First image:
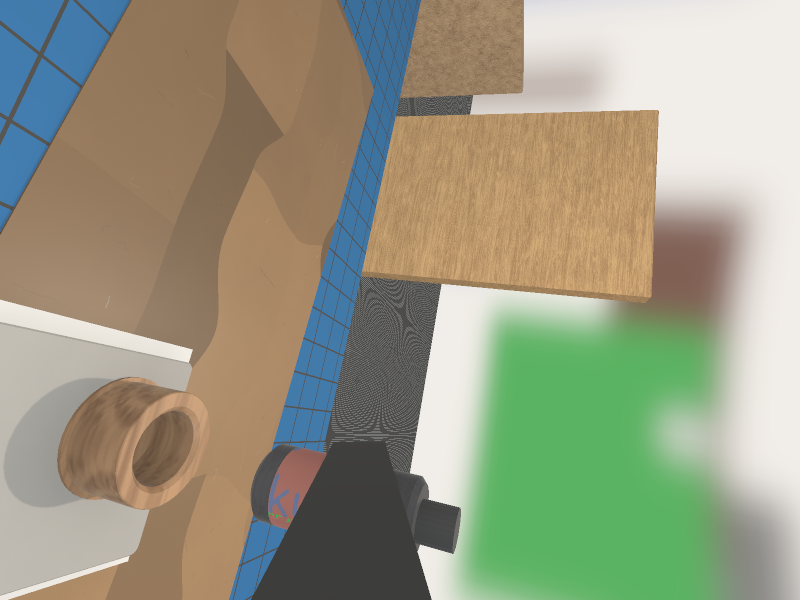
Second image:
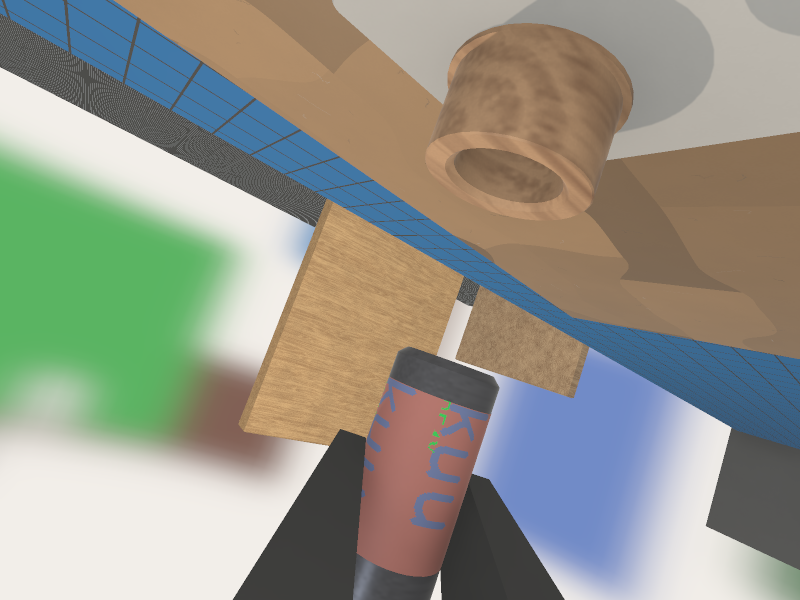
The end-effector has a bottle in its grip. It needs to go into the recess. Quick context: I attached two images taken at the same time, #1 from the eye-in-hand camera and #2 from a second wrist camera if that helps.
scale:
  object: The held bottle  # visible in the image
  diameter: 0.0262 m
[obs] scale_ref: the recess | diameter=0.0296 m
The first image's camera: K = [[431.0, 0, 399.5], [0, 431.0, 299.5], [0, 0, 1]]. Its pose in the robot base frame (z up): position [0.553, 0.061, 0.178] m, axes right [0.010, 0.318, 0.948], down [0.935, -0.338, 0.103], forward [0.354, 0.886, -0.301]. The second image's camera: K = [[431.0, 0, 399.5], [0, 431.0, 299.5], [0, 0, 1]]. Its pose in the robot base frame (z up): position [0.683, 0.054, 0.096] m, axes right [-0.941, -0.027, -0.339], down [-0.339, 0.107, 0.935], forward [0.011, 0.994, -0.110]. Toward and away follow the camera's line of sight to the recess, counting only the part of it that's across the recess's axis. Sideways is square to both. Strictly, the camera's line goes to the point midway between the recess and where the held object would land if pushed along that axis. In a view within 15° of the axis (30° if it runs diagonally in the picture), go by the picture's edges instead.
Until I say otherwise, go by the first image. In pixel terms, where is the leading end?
(269, 480)

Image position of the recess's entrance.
(169, 448)

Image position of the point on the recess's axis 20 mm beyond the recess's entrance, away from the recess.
(209, 459)

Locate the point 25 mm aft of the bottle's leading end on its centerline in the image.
(332, 497)

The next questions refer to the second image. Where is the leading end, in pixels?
(450, 361)

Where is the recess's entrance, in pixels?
(504, 183)

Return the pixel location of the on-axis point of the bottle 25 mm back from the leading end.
(416, 460)

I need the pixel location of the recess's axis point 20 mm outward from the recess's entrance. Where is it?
(480, 252)

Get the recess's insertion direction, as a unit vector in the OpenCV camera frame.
[0.34, -0.93, 0.11]

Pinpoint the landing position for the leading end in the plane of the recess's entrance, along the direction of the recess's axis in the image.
(512, 180)

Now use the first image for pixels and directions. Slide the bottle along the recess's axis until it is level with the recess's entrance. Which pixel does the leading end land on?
(162, 451)

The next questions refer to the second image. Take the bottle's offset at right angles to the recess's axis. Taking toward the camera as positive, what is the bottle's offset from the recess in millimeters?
3.1 mm

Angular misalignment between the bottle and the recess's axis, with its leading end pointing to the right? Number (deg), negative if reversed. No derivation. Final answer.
0

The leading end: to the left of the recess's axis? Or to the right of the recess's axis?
right

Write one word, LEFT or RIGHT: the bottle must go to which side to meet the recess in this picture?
LEFT

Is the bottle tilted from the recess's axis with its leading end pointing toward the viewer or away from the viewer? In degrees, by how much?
0°

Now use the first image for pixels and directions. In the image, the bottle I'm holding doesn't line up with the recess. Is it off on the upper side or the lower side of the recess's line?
lower

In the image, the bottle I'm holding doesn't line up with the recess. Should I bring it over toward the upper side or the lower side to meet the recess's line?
upper
